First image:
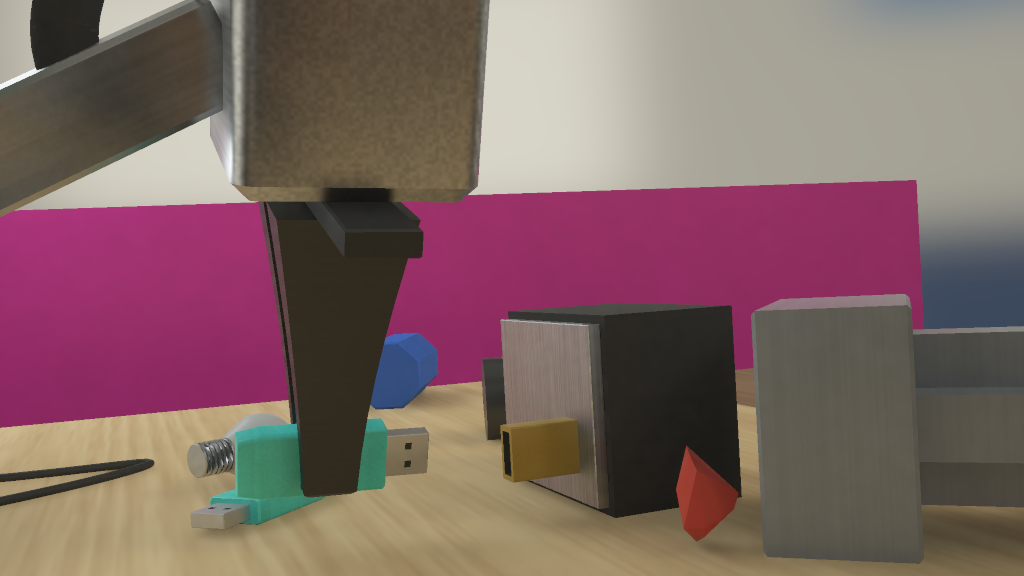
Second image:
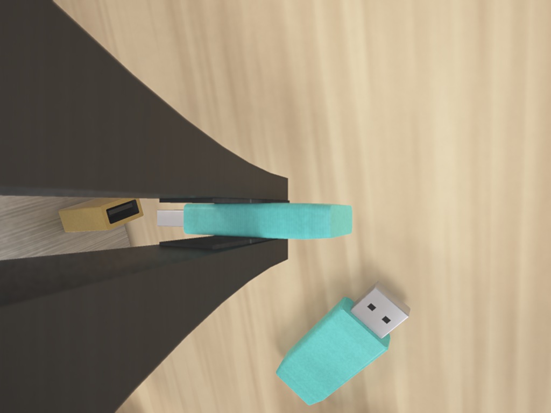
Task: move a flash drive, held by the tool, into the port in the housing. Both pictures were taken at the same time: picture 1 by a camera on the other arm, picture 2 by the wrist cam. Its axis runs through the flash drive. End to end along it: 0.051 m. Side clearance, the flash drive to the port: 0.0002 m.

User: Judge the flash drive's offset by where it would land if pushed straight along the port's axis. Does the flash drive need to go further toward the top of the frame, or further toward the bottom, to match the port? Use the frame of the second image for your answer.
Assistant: Further toward the top
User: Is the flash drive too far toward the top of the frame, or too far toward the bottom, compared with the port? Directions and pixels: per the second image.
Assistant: Too far toward the bottom
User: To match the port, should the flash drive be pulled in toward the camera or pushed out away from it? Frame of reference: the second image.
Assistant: Pushed out
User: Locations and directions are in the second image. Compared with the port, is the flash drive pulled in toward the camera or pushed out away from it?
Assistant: Pulled in
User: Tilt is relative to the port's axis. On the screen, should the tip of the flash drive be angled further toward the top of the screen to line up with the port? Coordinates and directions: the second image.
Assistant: No
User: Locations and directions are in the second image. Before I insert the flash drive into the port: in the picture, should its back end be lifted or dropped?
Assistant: Lifted
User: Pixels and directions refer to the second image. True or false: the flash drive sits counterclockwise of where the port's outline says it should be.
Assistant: False.
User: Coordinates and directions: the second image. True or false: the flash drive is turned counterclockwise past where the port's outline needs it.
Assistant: False
